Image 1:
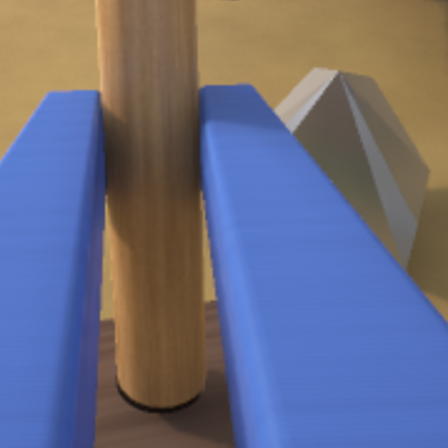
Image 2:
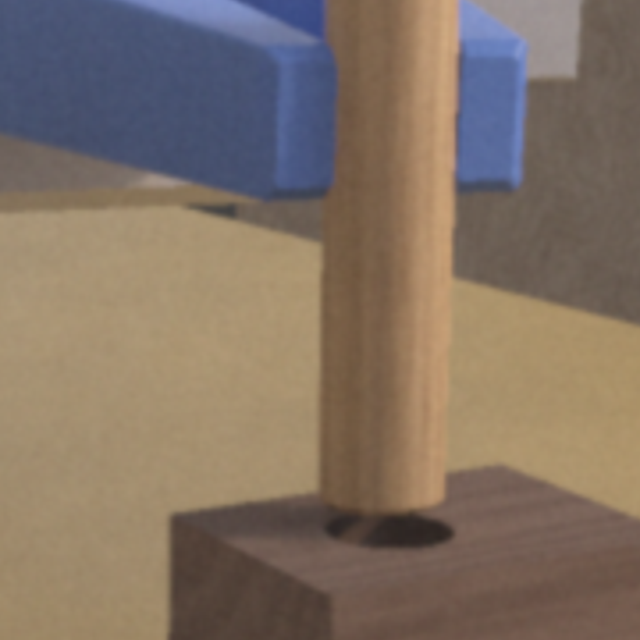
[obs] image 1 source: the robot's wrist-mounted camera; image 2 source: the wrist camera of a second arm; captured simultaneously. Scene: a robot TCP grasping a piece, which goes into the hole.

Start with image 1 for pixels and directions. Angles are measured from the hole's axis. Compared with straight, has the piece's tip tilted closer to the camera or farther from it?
Farther from the camera.
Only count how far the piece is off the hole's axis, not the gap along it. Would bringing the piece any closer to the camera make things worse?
Yes
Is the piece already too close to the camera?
Yes
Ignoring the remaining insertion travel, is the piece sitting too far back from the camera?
No.
